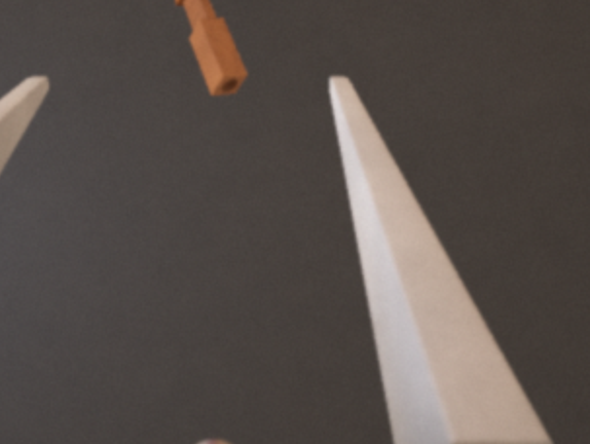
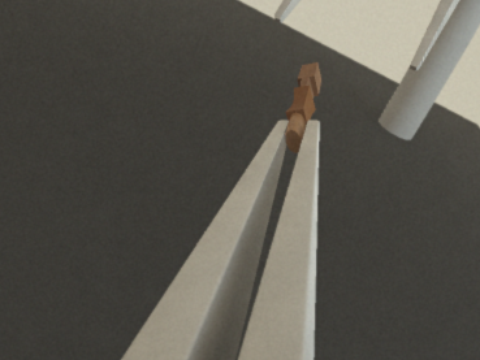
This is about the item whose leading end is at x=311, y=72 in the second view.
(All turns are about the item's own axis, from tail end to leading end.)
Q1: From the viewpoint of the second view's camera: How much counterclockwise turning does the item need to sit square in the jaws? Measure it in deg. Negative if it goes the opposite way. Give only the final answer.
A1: -11
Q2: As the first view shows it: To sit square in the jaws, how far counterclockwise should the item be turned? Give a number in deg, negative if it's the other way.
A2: 11
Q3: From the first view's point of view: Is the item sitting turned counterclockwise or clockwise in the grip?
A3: clockwise
